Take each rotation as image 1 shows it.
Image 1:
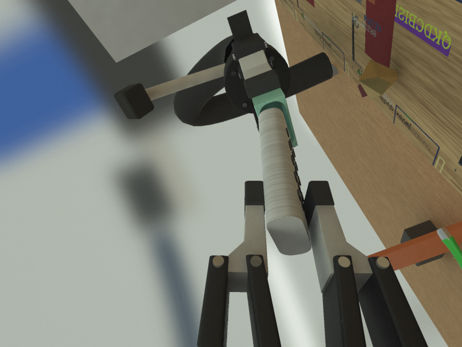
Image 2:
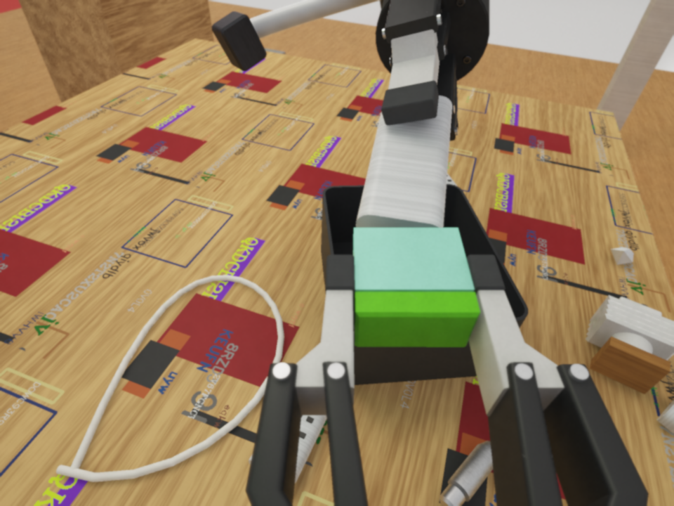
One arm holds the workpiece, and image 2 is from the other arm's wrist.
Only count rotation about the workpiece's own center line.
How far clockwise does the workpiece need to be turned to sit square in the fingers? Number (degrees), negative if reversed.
19.8

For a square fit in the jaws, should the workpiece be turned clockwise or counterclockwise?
clockwise

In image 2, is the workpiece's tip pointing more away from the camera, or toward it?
toward
